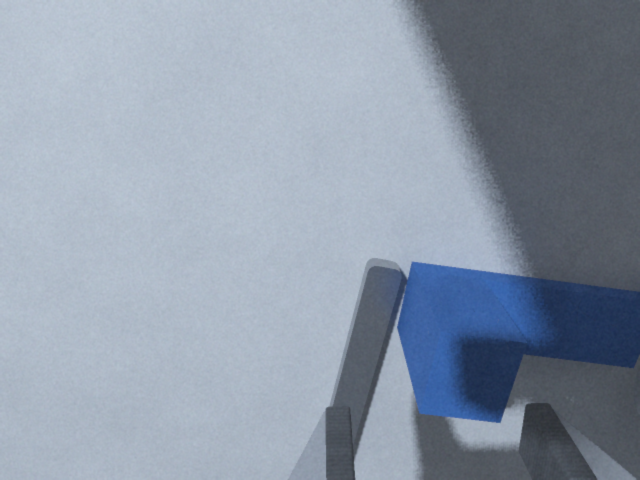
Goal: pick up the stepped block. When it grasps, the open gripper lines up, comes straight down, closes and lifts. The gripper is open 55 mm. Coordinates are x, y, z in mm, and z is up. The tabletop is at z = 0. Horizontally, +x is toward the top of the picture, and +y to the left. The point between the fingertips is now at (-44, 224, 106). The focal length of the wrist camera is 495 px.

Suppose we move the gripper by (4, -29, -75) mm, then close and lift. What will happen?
It's held firmly, and lifts cleanly.

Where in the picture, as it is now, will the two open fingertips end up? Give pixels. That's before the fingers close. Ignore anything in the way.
(404, 307) and (524, 305)

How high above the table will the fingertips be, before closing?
31 mm

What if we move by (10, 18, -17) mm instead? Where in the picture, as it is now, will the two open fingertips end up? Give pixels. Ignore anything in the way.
(297, 371) and (455, 368)

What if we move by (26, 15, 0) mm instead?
(302, 362) and (483, 358)

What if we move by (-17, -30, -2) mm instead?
(436, 467) and (600, 465)

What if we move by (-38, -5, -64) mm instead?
(353, 397) and (470, 395)

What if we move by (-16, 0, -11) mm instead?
(347, 444) and (503, 442)

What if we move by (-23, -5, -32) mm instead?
(357, 418) and (495, 416)
